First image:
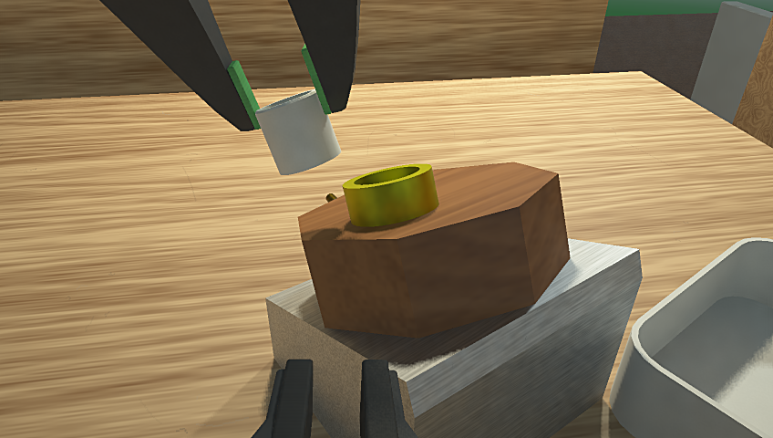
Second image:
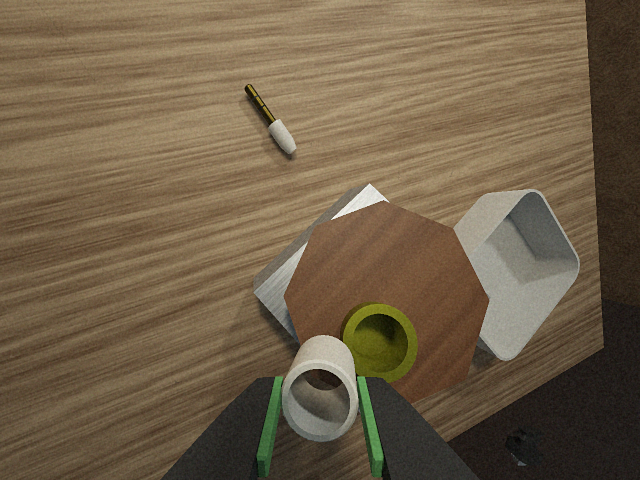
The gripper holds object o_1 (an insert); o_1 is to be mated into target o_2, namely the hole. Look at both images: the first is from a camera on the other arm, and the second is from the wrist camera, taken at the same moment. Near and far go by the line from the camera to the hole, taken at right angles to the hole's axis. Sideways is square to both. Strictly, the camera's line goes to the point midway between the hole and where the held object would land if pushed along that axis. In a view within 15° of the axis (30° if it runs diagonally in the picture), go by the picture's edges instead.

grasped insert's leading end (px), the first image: (310, 162)
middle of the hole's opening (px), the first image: (386, 175)
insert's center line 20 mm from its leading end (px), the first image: (289, 107)
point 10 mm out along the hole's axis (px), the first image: (380, 147)
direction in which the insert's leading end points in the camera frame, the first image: [0.32, 0.89, 0.32]
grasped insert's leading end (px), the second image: (324, 365)
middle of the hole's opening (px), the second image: (380, 342)
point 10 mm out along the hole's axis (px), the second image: (386, 348)
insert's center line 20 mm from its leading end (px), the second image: (319, 396)
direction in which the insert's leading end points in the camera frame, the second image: [0.09, 0.08, 0.99]
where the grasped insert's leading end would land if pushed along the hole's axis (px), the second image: (323, 357)
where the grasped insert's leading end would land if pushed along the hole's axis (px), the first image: (317, 191)
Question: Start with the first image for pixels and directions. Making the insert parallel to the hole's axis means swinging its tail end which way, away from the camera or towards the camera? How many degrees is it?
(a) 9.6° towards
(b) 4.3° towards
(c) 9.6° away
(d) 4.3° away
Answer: d
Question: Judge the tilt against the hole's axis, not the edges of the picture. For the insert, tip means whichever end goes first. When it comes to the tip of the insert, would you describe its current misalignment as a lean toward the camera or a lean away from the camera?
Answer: Away
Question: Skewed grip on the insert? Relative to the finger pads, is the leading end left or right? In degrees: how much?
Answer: right, 5.4°
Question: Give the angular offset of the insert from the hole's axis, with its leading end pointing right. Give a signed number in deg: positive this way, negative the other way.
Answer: 6.8
